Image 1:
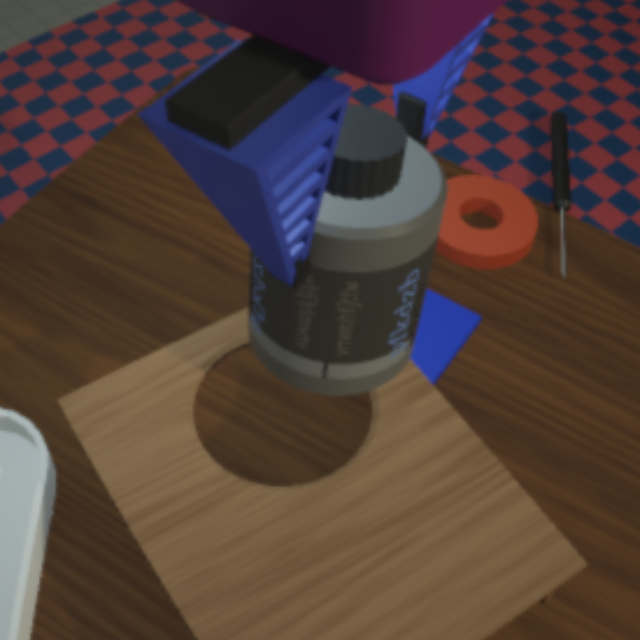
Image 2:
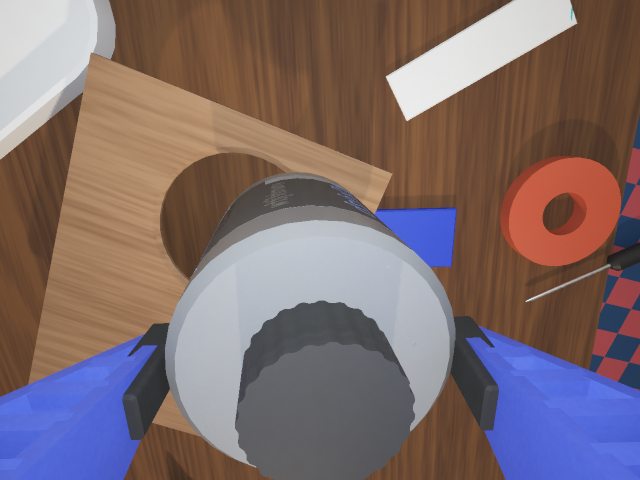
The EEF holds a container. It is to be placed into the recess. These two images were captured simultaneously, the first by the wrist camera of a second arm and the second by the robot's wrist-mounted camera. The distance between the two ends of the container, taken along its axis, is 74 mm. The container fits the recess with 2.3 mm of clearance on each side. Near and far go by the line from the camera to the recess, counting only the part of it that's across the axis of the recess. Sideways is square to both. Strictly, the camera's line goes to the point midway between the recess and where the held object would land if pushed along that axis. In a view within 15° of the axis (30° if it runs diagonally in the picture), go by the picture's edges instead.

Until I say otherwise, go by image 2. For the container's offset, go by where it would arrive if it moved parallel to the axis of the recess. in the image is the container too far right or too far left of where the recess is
too far right
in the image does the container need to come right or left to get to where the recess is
left
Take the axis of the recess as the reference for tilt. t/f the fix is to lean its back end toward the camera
false
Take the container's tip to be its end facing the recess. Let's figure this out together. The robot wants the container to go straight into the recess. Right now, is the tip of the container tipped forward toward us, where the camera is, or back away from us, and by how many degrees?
Back away from us, 2 degrees.
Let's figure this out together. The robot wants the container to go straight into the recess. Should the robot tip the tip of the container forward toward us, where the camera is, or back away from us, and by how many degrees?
Forward toward us, 2 degrees.
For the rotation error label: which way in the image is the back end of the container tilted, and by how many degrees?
Right, 5°
